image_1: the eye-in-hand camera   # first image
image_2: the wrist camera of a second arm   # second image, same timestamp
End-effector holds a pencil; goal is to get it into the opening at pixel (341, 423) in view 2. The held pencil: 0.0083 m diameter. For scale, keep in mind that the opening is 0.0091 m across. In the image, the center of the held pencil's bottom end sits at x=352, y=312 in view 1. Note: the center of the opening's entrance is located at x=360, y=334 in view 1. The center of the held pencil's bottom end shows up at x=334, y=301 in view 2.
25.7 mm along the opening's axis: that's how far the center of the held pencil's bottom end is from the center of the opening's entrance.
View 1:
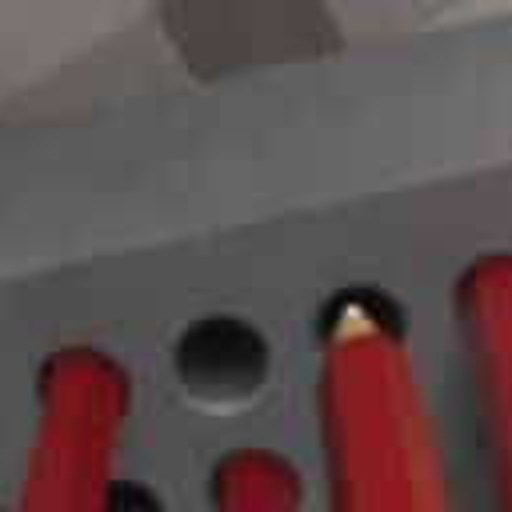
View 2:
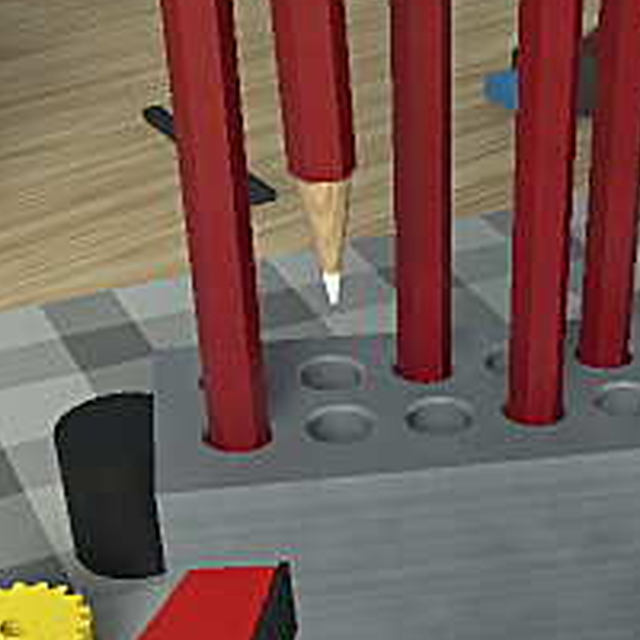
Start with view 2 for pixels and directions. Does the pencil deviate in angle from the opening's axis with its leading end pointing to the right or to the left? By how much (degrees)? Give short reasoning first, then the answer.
Leading end at x=334, y=301
30 mm back along its center line: x=313, y=75
If it were straight, that would be at x=322, y=73
The difference has a component of 8.8 px to the left
At about 8.77 px/mm, that's 8.8 / 8.77 = 1.0 mm
Its rear end leans asin(1.0 / 30) = 2° that way, so its leading end points to the right
Answer: right, 2°
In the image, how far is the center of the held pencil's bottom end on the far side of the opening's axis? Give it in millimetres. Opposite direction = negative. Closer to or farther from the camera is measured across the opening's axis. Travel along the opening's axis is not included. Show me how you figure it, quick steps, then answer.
View 2: leading end at x=334, y=301, opening at x=341, y=423
View 1: leading end at x=352, y=312, opening at x=360, y=334
Let g be the gap along the axis, d the offset away from view 2's camera, and s the offset to the right in view 2
s ≈ -0.1 mm
In view 2 it looks 15.7 mm out along the axis: 0.84 g + 0.55 d = 15.7
In view 1 it looks -2.0 mm out along the axis: 0.32 g + 0.95 d + 0.06 s = -2.0
Solving: g = 25.7 mm, d = -10.8 mm
Answer: -10.8
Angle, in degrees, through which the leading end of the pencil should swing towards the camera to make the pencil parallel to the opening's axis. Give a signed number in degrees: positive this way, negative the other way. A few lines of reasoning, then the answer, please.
If it were straight, the pencil would be seen about 62° from end-on
It's seen about 60° from end-on
Its rear end leans 62 - 60 = 2° nearer to the camera, so its leading end points further from the camera
Answer: 2
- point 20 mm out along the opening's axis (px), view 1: x=365, y=404
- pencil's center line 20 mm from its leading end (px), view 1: x=364, y=383
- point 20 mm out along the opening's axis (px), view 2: x=334, y=300
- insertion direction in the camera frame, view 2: [-0.06, 0.81, 0.58]
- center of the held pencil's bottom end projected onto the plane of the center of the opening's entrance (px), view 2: x=342, y=465
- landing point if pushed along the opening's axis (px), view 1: x=346, y=228
